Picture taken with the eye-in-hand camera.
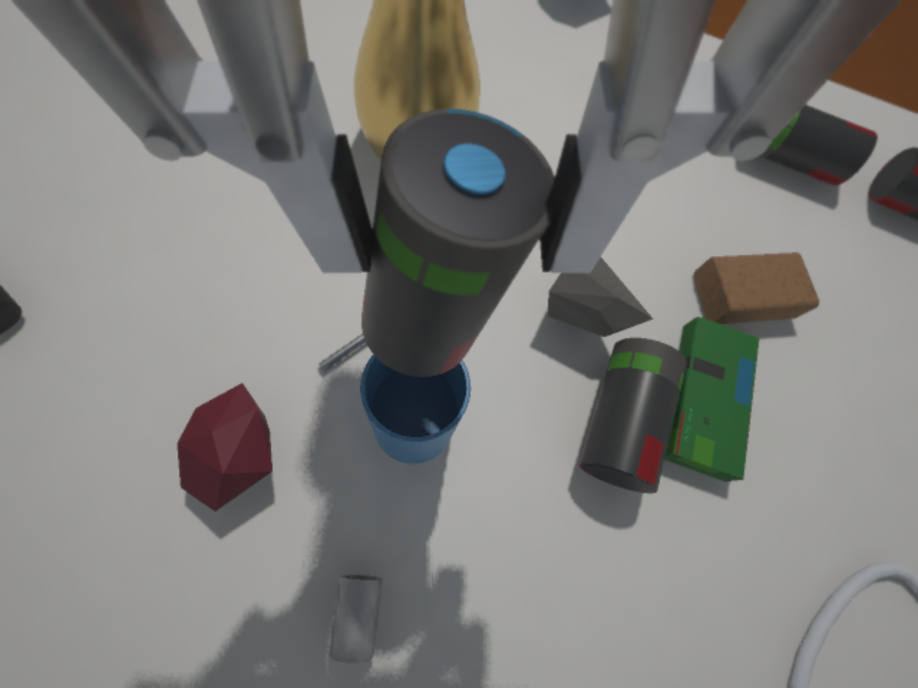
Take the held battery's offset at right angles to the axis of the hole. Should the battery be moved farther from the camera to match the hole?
No

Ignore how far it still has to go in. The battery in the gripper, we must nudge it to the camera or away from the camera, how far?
To the camera, 11.8 mm.

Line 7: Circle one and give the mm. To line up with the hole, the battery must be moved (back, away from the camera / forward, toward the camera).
Forward, toward the camera, 11.8 mm

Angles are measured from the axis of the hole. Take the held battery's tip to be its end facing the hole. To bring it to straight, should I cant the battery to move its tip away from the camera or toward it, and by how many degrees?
Tip away from the camera, 6°

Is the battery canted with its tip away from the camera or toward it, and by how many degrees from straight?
Tip toward the camera, 6°

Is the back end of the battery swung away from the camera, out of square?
Yes

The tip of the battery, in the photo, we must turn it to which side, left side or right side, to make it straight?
right
